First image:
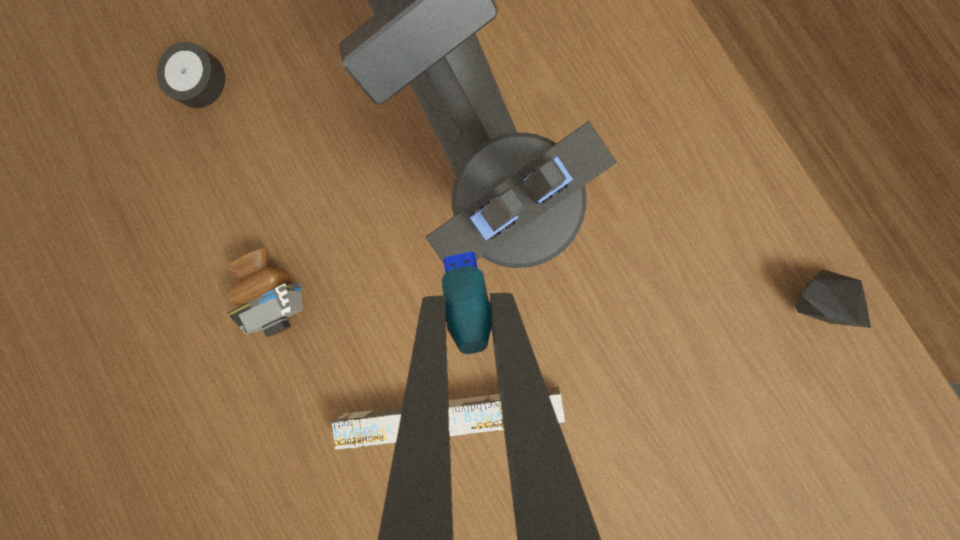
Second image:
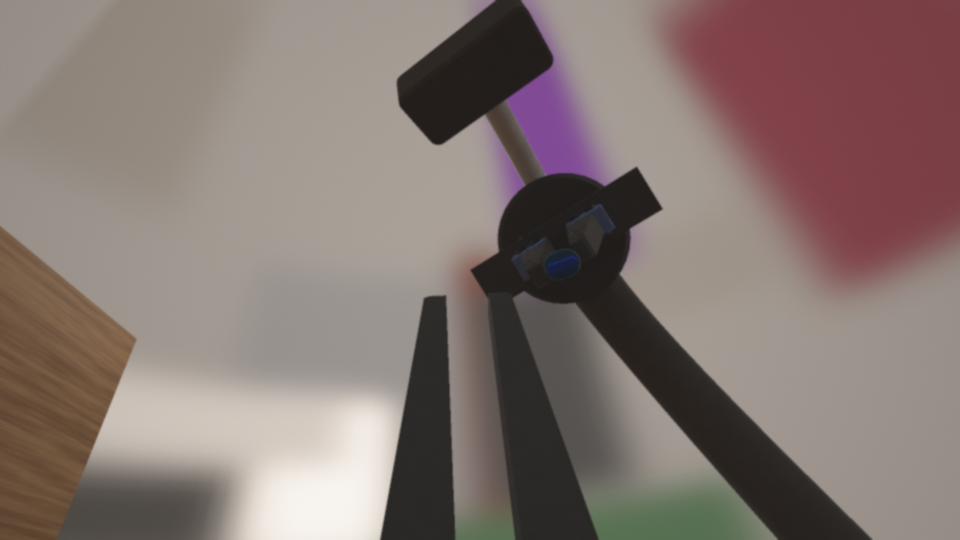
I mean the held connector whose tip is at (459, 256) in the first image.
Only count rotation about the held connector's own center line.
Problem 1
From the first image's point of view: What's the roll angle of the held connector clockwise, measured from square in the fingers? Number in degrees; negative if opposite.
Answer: -10

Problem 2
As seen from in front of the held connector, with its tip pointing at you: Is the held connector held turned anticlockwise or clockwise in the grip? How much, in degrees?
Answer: 10° clockwise

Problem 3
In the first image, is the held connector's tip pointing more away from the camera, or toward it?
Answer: away

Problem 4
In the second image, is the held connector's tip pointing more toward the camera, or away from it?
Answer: toward

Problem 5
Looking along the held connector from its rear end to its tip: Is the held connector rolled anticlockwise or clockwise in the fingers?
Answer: anticlockwise
